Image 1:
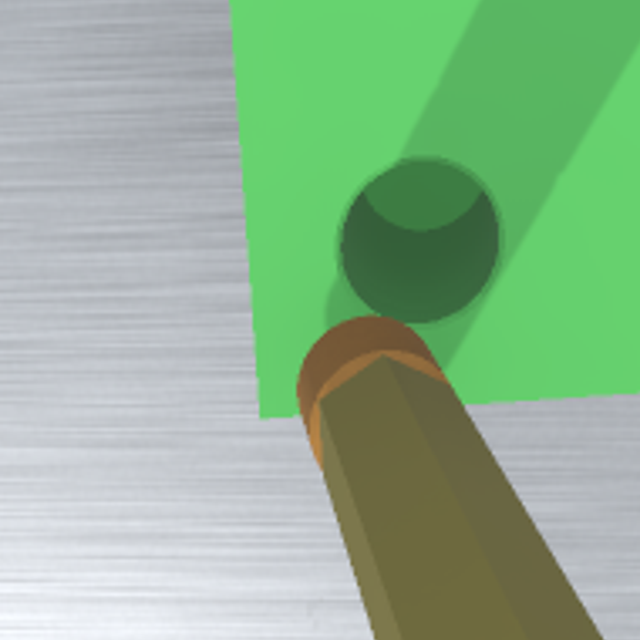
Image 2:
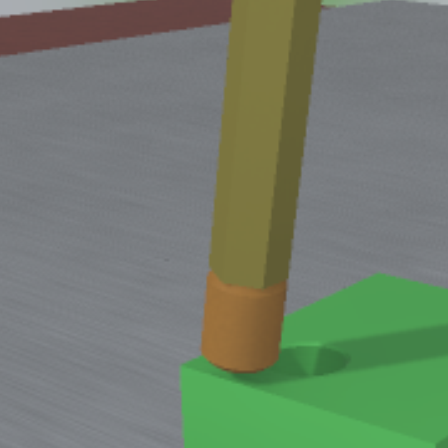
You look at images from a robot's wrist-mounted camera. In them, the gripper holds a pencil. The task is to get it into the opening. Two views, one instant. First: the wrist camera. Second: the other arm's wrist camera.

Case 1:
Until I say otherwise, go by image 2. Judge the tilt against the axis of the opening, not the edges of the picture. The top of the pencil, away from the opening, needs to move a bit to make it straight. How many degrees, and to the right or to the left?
7° to the left
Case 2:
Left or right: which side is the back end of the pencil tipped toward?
Right
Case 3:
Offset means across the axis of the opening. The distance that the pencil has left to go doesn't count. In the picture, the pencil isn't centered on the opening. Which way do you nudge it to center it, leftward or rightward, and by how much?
Rightward, 8.7 mm
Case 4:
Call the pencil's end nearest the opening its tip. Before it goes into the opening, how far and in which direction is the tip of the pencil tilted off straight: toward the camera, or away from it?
5° away from the camera
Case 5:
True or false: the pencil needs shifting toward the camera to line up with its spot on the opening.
False
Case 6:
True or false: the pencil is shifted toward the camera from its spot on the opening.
True
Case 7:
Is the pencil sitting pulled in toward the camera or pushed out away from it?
Pulled in toward the camera, 4.3 mm.
